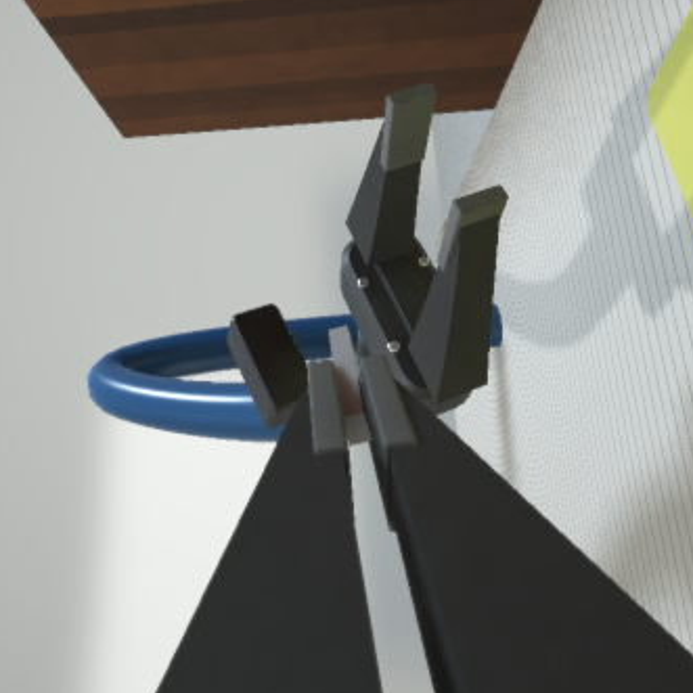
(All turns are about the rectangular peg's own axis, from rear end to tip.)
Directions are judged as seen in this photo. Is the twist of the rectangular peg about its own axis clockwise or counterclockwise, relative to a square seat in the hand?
counterclockwise
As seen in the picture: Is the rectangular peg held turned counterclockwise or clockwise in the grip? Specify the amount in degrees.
counterclockwise, 11°
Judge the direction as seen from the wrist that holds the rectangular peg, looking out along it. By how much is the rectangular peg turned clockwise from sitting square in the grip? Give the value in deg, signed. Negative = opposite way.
-11
